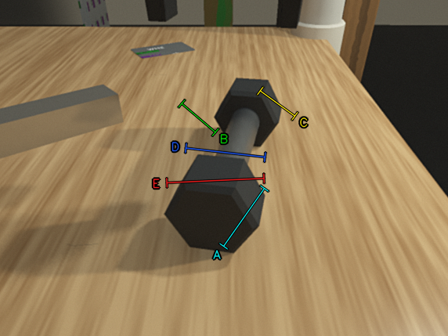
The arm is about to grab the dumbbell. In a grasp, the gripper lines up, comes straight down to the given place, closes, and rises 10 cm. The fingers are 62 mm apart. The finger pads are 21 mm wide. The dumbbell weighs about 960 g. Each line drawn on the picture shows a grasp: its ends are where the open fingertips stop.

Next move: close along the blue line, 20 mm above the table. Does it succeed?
Yes
